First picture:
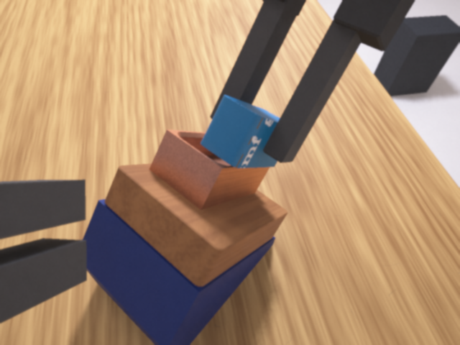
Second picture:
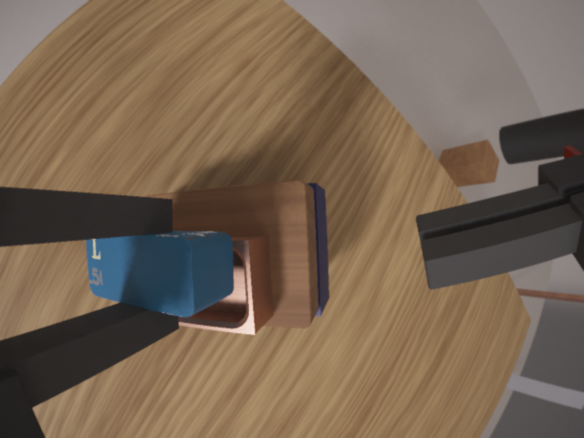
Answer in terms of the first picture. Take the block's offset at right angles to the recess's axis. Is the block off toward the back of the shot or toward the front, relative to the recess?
Toward the front

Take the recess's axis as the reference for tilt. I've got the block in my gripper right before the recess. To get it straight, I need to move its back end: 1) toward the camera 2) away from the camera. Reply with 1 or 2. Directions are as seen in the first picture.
1

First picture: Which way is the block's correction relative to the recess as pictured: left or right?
Left

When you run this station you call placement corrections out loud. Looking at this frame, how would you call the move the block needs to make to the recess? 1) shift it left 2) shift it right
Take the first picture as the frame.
1

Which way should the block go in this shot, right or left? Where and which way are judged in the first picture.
It should go left.
